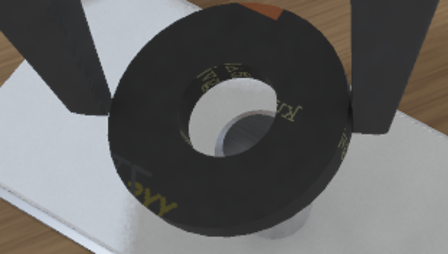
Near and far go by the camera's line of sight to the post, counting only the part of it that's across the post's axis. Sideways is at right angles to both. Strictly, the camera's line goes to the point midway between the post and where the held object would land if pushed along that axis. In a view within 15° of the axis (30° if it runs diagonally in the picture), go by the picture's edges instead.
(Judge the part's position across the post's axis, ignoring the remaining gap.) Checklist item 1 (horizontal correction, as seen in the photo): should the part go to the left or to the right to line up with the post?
Right
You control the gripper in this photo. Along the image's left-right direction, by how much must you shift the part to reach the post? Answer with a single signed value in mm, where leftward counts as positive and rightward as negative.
-3 mm
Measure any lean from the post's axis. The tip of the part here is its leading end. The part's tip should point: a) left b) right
a
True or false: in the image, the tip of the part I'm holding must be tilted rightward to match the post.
False
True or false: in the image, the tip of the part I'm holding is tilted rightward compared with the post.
True
